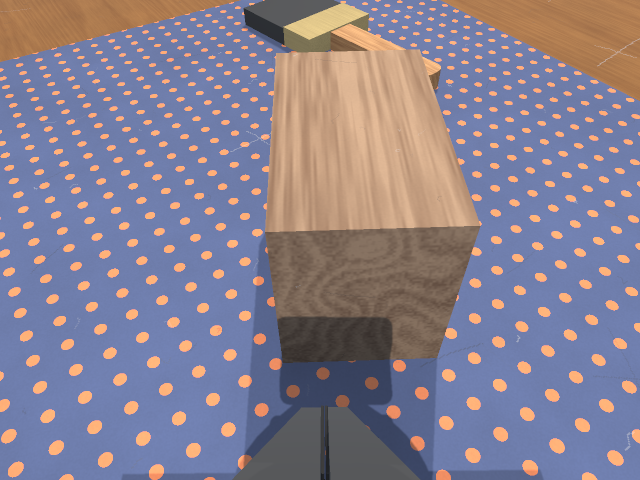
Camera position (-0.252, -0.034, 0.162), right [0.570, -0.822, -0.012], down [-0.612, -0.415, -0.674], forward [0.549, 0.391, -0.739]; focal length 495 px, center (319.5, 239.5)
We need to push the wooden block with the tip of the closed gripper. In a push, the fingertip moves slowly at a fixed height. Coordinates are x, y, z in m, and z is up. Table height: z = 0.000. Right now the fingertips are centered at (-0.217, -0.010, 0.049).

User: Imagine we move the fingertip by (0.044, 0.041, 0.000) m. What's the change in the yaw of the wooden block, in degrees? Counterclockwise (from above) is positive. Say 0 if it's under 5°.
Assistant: -9

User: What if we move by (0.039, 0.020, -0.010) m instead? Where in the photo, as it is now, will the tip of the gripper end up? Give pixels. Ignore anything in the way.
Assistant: (344, 302)
